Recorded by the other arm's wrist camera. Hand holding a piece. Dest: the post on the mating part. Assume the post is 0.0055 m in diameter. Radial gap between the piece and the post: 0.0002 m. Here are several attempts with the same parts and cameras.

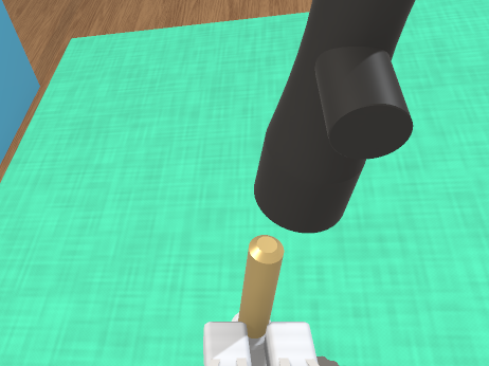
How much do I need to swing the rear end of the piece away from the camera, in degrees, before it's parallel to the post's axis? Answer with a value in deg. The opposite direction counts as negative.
4
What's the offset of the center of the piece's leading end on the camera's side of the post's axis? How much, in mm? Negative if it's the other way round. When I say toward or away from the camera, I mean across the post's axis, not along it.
10.2
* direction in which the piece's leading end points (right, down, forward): [-0.03, 0.71, 0.70]

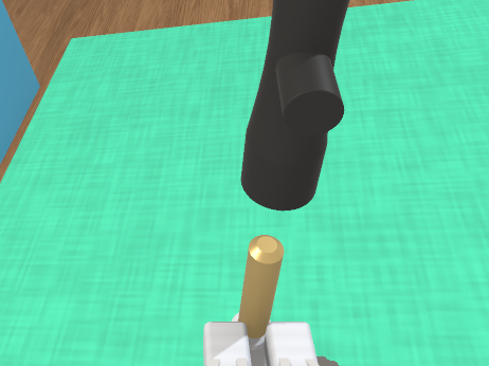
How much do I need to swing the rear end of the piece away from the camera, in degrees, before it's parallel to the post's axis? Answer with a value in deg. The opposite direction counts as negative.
0
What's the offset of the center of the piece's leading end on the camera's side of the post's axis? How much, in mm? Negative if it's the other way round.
0.0
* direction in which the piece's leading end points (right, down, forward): [0.00, 0.76, 0.65]

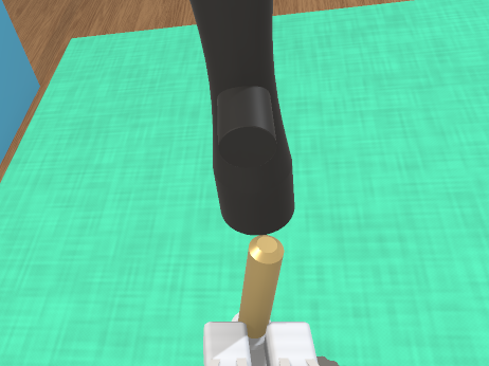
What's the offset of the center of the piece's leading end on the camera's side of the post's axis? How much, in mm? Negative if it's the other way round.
2.1
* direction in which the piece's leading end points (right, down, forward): [0.18, 0.76, 0.62]

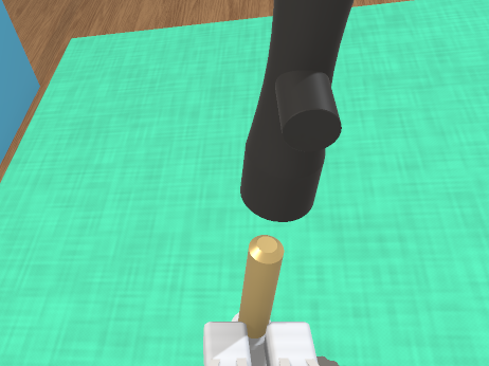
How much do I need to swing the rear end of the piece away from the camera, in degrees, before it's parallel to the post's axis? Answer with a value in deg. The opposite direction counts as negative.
0
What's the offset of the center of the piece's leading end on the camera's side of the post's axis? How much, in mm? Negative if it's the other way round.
0.0
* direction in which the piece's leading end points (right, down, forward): [0.00, 0.76, 0.65]

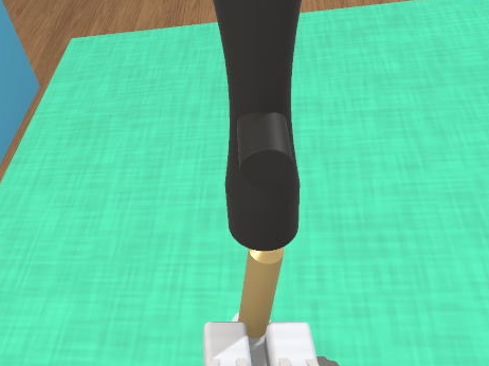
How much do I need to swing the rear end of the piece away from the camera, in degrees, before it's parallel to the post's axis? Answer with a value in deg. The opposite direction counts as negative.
0
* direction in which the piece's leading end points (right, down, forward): [0.12, 0.78, 0.61]

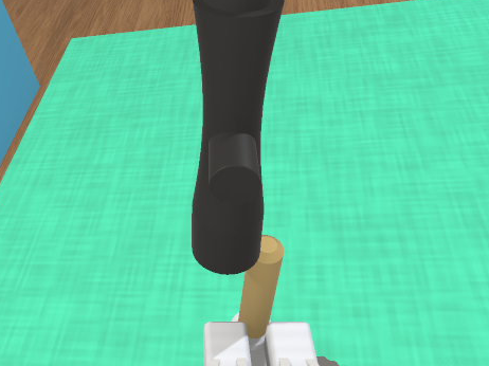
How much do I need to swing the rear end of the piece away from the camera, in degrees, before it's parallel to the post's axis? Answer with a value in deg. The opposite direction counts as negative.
-7
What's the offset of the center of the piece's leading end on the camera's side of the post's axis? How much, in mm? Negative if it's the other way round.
2.8
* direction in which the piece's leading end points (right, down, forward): [0.02, 0.84, 0.54]

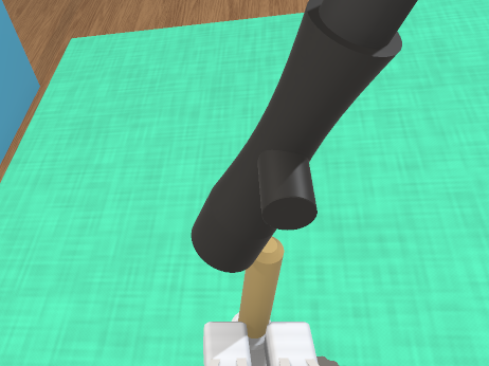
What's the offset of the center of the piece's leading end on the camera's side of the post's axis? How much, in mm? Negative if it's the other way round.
3.5
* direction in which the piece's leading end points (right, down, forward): [-0.27, 0.70, 0.66]

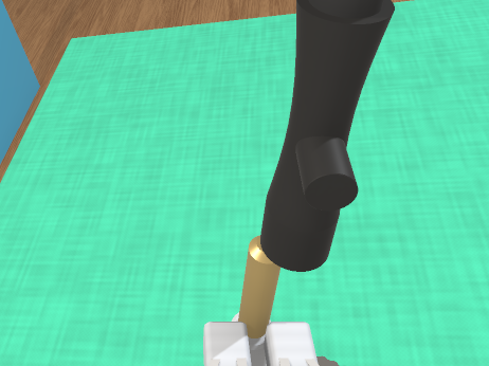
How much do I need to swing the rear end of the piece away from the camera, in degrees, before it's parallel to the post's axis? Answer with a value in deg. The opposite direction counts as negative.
-3
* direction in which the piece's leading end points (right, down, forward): [0.00, 0.80, 0.60]
